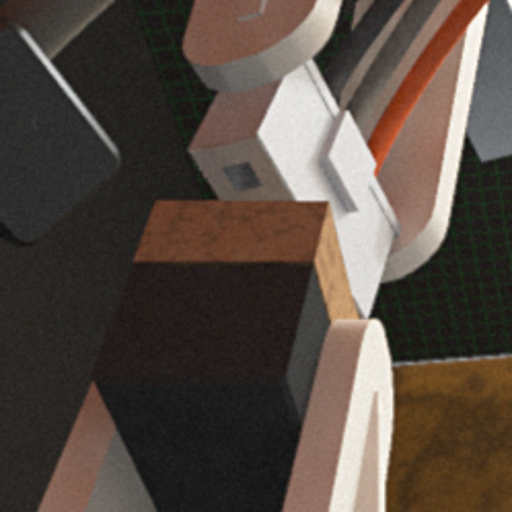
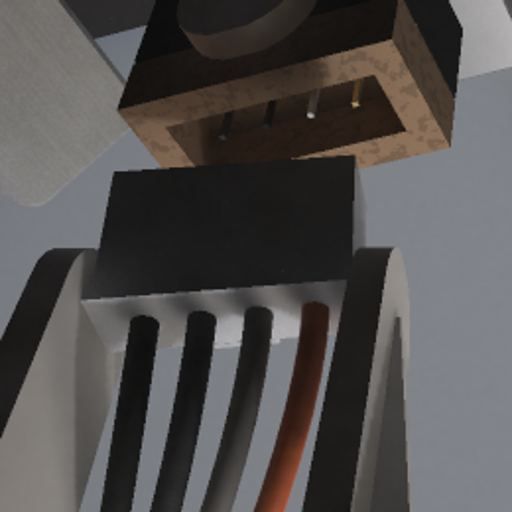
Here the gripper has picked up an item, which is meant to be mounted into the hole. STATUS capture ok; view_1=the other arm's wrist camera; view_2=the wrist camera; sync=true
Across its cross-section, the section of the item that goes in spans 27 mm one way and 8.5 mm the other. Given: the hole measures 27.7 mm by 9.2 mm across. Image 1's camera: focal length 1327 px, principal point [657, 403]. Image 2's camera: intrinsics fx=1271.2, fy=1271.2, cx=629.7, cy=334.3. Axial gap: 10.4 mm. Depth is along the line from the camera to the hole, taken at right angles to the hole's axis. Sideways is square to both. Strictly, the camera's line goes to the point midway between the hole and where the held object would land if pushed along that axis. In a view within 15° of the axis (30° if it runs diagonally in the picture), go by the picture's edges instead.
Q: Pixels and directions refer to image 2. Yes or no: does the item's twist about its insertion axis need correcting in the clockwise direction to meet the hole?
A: No
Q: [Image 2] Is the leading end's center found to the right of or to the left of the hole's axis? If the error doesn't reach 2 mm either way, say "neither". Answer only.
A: Left
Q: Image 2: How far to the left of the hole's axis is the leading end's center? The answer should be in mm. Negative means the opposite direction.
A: 3
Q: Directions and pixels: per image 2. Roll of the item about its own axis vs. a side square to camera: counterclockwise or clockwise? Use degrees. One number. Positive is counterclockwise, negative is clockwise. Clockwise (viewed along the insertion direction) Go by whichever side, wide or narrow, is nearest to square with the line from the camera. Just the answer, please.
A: 17
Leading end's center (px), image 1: [281, 240]
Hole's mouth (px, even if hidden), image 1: [281, 325]
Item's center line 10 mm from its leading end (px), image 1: [302, 189]
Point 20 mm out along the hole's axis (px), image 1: [312, 205]
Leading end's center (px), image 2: [244, 187]
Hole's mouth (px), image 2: [286, 129]
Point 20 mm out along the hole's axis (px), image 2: [258, 249]
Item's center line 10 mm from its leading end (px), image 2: [237, 251]
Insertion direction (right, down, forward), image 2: [-0.02, -0.78, 0.63]
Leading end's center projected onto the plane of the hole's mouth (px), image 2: [259, 127]
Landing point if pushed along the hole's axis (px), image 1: [263, 306]
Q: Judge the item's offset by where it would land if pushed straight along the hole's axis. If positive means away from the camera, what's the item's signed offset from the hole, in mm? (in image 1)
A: -2 mm
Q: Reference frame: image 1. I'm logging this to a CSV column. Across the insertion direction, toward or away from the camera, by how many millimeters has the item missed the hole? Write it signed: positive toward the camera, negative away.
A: 2
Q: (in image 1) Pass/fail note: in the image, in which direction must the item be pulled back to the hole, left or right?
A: Right
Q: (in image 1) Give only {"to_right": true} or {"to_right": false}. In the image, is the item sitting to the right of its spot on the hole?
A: {"to_right": false}
